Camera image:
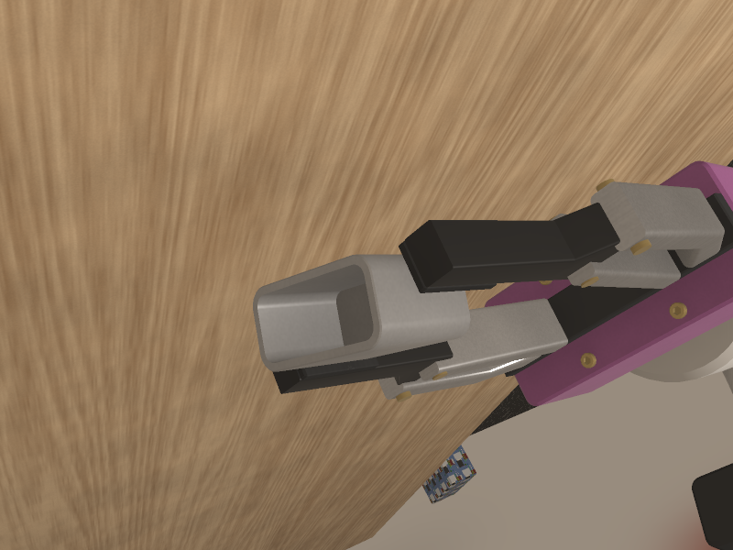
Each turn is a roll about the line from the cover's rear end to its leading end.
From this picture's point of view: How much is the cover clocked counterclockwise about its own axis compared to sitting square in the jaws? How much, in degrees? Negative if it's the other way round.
-17
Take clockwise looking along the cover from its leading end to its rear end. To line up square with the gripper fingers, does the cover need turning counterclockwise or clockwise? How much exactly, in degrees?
counterclockwise, 17°
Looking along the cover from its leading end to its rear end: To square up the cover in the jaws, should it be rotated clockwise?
no
